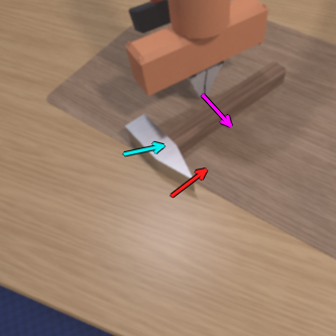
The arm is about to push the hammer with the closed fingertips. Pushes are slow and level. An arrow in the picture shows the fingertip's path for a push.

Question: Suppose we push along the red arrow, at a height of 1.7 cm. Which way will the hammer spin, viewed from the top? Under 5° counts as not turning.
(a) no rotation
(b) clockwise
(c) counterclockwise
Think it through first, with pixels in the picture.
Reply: The push goes from (172, 195) to (205, 170).
In the picture, it goes mostly right.
The center of mass is at (166, 144).
The push's line passes below the center of mass.
Pushing right, below the center of mass, turns it counterclockwise.
Answer: c
